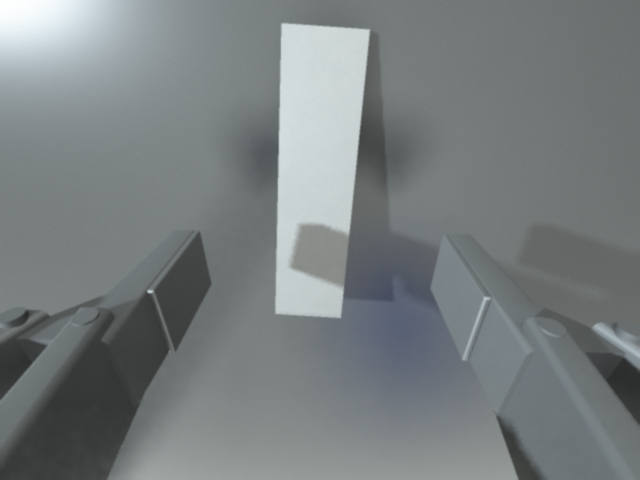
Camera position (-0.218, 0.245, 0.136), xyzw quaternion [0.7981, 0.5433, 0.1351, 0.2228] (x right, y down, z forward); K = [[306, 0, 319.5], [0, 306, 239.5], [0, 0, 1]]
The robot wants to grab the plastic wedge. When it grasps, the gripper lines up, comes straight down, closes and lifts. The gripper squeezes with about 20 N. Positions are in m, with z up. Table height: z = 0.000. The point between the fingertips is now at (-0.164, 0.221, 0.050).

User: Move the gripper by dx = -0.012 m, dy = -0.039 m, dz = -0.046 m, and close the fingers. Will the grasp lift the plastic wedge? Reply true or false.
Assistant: false

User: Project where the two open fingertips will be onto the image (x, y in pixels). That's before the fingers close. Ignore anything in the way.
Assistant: (157, 210) and (319, 213)

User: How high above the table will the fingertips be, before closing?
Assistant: 0.004 m

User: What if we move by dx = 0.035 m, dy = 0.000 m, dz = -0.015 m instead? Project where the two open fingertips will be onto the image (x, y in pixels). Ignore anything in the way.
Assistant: (262, 301) and (441, 305)

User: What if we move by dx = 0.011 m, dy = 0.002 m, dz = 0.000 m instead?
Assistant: (228, 281) and (448, 285)
